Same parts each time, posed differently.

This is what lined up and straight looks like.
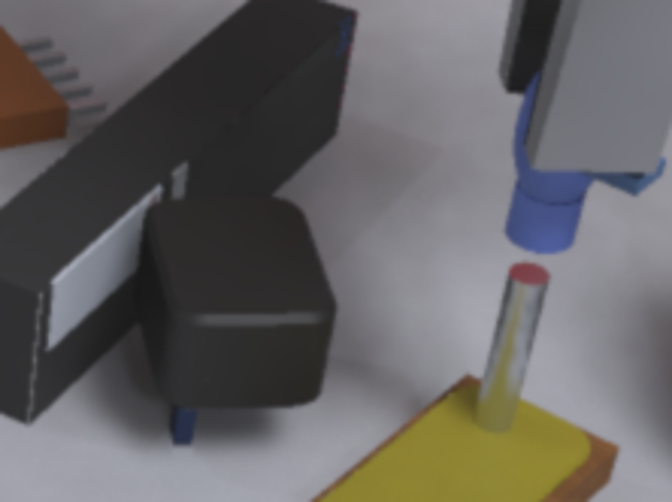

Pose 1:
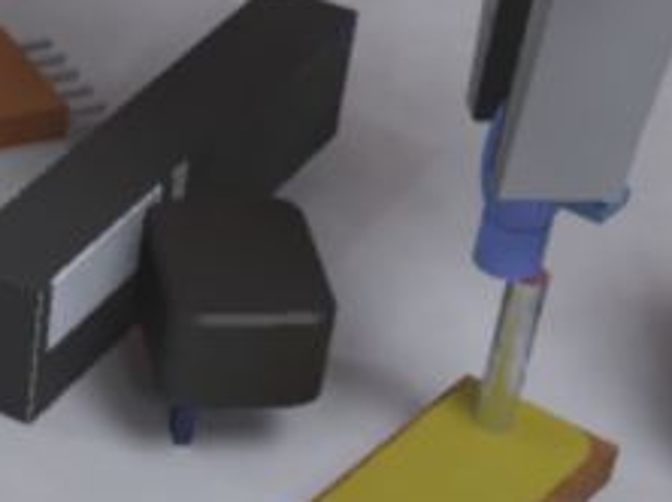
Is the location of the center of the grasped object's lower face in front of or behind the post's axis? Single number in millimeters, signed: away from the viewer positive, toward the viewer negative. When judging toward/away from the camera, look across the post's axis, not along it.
-1.6

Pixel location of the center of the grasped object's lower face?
(506, 262)

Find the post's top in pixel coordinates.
(529, 273)

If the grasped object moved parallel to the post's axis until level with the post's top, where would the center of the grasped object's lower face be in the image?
(503, 273)

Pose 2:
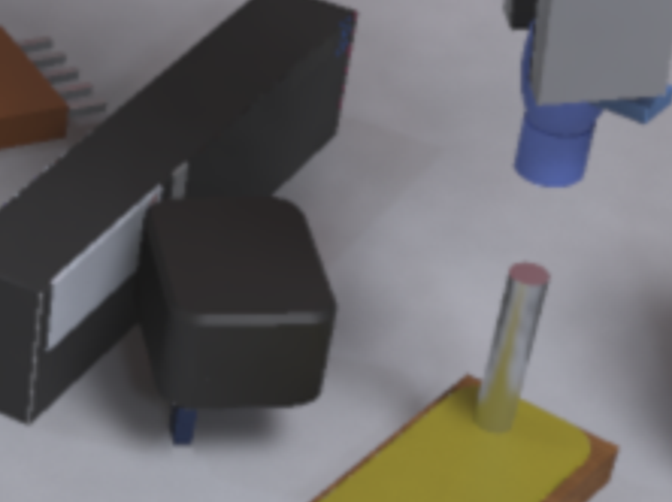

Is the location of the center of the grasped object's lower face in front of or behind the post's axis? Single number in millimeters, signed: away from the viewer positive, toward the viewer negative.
2.7

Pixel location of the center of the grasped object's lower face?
(548, 169)

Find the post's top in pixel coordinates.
(529, 273)

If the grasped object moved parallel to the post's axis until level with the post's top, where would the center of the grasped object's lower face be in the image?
(525, 265)

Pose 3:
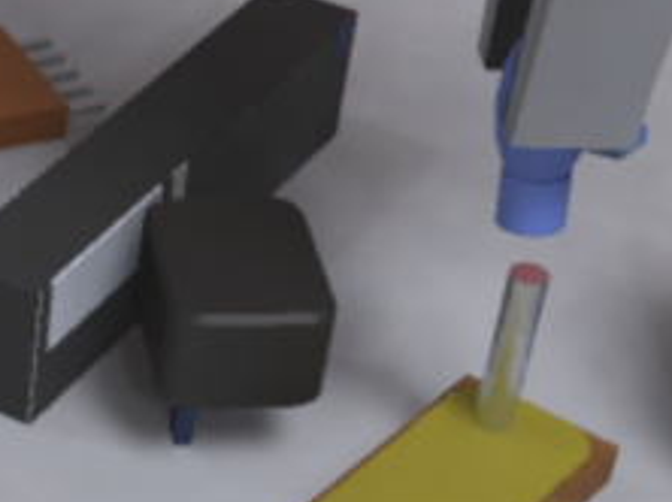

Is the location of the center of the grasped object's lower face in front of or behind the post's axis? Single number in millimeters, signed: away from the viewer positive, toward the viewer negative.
-1.0

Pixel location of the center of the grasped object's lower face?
(529, 223)

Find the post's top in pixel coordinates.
(529, 273)

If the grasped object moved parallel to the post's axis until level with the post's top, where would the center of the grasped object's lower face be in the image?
(517, 274)

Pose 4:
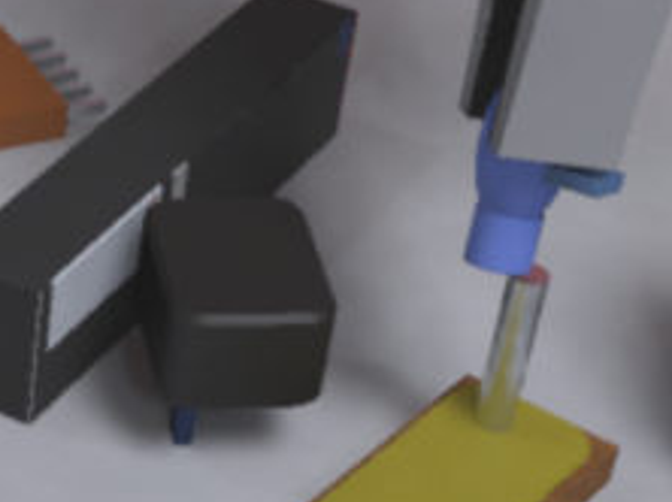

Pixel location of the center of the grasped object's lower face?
(496, 264)

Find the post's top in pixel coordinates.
(529, 273)

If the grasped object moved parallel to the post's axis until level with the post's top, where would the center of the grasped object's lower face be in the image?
(494, 272)

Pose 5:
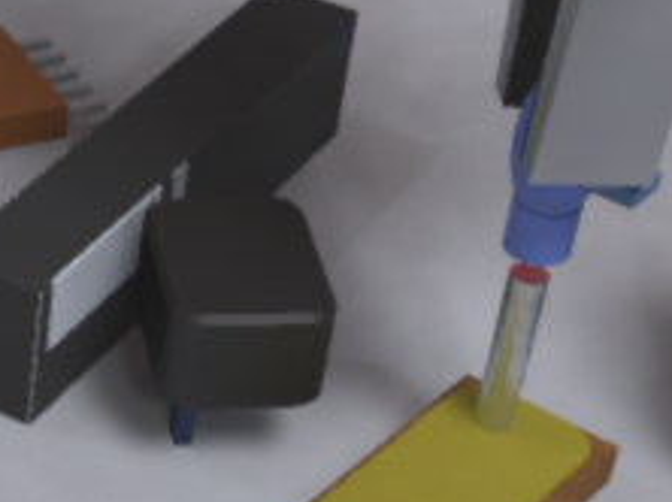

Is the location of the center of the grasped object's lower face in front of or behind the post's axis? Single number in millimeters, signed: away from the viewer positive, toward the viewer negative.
0.0

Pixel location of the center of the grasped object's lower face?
(536, 248)

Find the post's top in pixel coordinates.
(529, 273)

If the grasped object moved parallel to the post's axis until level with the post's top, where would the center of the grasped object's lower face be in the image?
(529, 273)

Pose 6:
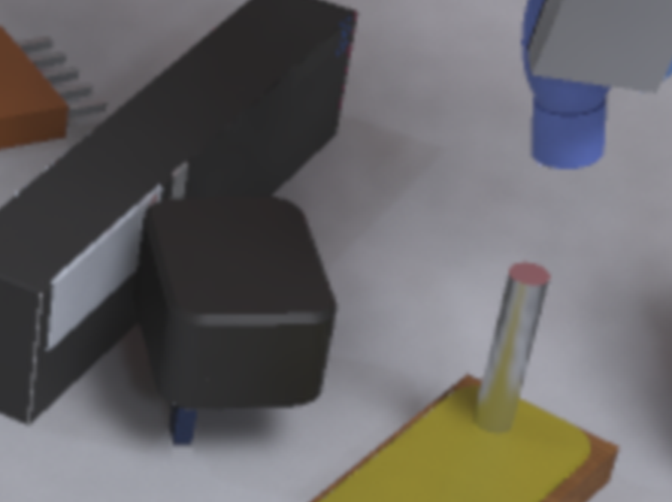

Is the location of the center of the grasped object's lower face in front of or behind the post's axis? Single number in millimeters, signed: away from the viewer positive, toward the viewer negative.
-1.1

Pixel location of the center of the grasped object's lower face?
(567, 153)

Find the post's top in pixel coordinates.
(529, 273)

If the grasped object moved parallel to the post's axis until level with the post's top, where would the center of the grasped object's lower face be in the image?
(535, 278)

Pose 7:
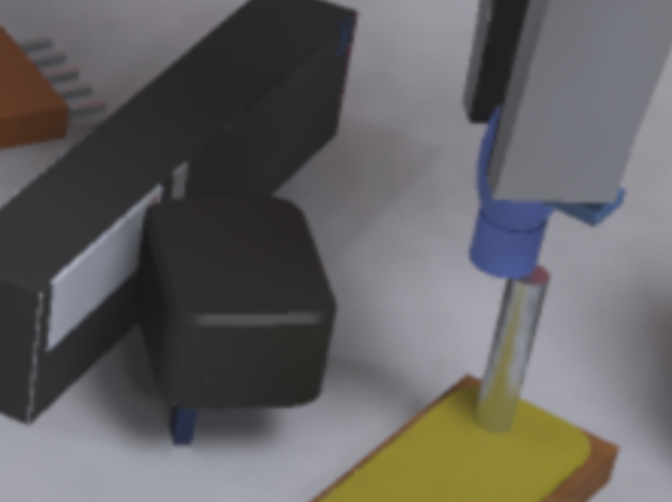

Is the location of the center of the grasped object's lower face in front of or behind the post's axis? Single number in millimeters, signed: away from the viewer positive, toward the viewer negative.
2.5

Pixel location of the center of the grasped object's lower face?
(502, 259)

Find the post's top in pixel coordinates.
(529, 273)

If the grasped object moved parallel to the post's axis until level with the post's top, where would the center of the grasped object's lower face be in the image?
(501, 261)
